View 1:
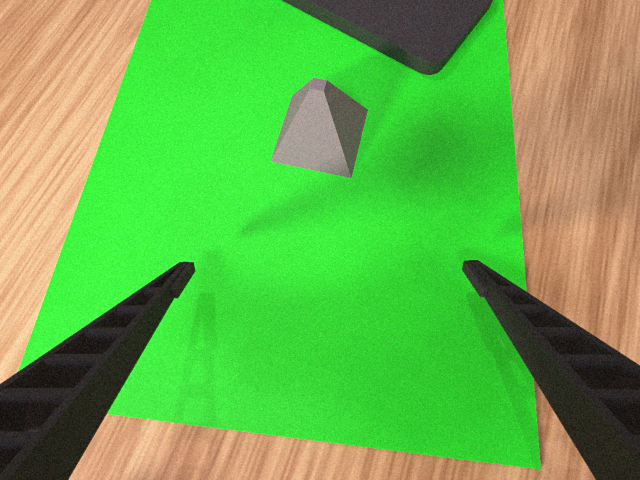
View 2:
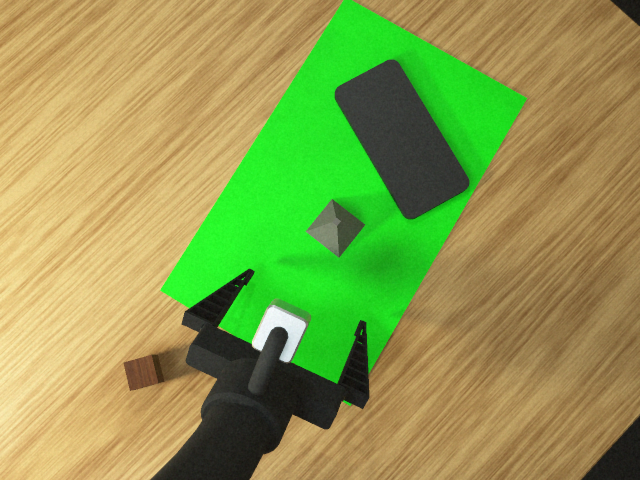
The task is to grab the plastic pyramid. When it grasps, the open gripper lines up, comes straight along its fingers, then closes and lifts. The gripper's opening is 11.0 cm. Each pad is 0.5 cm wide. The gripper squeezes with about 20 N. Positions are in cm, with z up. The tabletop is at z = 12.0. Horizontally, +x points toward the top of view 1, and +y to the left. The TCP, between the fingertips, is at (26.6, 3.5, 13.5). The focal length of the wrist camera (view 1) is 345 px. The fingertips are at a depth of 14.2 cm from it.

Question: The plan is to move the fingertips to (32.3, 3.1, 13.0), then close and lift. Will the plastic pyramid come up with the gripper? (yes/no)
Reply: no

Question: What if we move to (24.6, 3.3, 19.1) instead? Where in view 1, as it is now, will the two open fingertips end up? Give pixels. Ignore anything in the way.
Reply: (113, 289) and (573, 288)
